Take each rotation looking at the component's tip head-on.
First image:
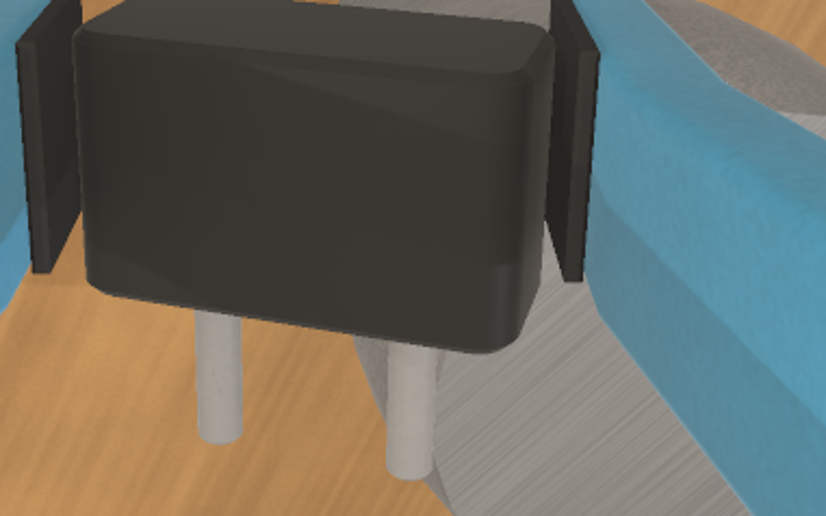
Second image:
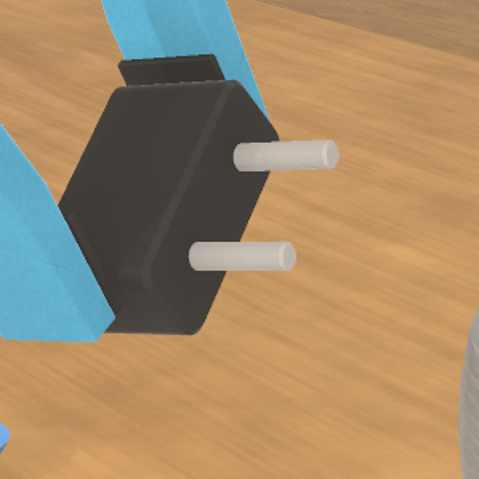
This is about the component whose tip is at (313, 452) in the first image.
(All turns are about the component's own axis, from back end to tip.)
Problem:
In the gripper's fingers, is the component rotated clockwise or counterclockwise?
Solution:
Counterclockwise
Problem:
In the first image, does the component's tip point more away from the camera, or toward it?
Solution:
Away
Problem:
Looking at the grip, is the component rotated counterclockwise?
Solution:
Yes
